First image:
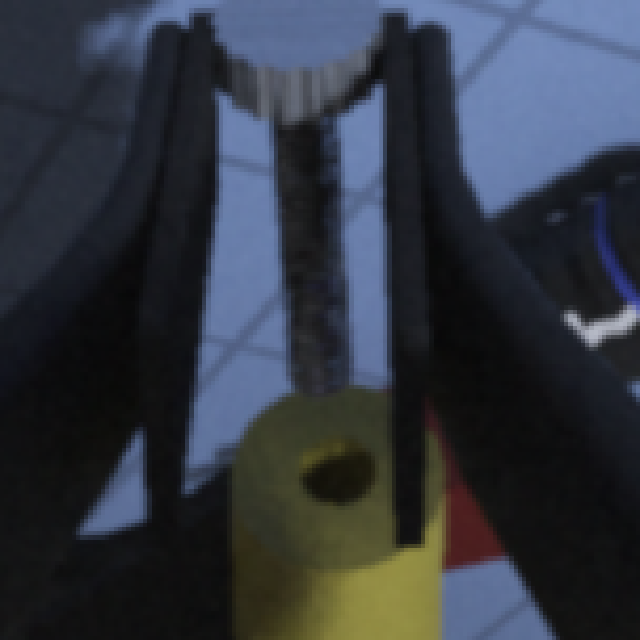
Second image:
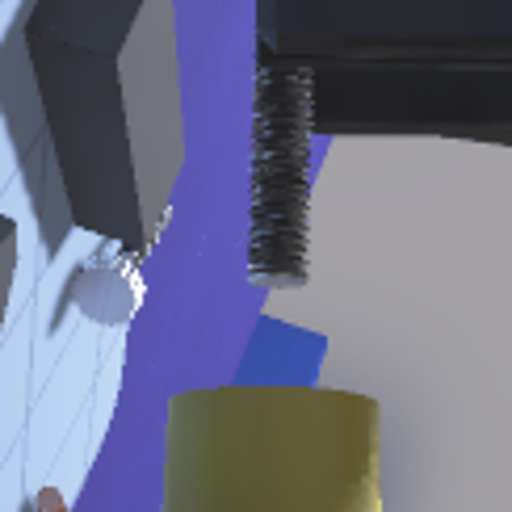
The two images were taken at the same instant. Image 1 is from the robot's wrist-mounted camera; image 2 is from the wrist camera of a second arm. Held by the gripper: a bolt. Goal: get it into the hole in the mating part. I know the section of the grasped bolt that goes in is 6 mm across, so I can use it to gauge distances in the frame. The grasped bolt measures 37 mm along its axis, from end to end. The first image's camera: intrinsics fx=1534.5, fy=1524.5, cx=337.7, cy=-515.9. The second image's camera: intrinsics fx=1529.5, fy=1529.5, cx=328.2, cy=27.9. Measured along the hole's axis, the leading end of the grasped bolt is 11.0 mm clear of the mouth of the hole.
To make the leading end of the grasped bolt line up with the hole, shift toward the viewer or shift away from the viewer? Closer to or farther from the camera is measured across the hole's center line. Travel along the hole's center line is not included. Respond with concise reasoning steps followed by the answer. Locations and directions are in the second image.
The second image: tip at (277, 282), hole at (274, 404)
The first image: tip at (320, 373), hole at (337, 470)
Let g be the gap along the axis, d the offset away from the second image's camera, and s the offset to the right in the second image
s ≈ 0.0 mm
In the second image it looks 11.1 mm out along the axis: 0.99 g - 0.17 d = 11.1
In the first image it looks -1.5 mm across the axis (right is positive): 1.0 d + 0.02 s = -1.5
Solving: g = 11.0 mm, d = -1.5 mm
Answer: Away
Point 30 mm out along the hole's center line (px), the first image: (337, 194)
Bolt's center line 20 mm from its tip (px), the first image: (308, 185)
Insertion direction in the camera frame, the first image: [0.00, 0.97, 0.26]
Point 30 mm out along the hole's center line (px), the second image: (282, 98)
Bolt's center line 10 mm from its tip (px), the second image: (280, 179)
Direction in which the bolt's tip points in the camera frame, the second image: [-0.02, 0.93, -0.35]
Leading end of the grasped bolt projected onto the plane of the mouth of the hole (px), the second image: (274, 401)
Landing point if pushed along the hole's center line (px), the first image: (321, 471)

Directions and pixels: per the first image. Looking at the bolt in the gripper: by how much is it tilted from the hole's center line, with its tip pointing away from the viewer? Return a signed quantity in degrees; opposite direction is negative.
0

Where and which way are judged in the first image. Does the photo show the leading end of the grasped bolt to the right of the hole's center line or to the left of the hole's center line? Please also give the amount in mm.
Left, 1.5 mm

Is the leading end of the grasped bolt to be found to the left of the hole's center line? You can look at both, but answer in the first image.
Yes
